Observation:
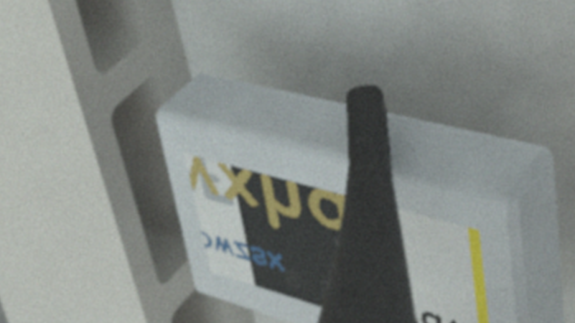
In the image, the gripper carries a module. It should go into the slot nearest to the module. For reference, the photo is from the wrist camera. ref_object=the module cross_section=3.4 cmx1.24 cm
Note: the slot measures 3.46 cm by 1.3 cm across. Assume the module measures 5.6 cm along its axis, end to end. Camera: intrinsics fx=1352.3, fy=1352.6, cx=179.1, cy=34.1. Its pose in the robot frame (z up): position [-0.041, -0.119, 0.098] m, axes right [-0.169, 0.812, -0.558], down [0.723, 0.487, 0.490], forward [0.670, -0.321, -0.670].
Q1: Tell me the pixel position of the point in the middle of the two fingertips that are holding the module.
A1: x=393, y=219
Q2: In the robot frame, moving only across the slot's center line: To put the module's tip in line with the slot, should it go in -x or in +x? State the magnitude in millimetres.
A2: +x, 5.2 mm
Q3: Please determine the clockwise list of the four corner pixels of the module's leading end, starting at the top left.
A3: x=155, y=112, x=195, y=78, x=231, y=246, x=194, y=284
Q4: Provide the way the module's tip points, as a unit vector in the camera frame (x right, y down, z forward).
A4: [-0.79, -0.15, 0.60]
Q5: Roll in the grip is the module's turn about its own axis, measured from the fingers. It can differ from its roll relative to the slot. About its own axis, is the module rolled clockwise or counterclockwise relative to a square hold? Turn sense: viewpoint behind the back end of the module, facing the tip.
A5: clockwise
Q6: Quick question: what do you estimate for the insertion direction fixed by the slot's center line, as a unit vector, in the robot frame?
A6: [0.46, -0.89, 0.00]
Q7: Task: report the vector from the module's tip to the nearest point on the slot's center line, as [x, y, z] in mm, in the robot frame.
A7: [5.2, 2.7, -5.4]
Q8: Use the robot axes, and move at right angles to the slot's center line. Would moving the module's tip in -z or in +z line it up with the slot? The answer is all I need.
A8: -z
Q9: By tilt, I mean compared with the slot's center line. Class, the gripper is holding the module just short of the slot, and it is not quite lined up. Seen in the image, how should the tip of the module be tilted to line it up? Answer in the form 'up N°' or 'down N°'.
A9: down 3°
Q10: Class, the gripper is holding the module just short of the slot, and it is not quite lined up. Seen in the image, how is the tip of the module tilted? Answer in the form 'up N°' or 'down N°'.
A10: up 3°
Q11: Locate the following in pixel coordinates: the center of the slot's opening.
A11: x=158, y=181
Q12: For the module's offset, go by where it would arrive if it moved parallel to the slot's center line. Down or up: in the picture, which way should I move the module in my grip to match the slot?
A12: down
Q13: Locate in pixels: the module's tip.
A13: x=195, y=183
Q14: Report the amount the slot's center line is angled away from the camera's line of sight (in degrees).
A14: 54 degrees
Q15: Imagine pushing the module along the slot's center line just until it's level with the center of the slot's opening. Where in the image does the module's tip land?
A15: x=130, y=170
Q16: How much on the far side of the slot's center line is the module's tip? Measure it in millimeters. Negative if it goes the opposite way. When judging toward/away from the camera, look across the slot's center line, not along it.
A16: -7.9
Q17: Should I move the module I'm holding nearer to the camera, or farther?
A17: I should move it farther.
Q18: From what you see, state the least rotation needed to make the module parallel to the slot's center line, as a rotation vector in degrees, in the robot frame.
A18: [-2, -1, 2]
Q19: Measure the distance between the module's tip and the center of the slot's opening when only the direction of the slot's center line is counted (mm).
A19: 12.7 mm
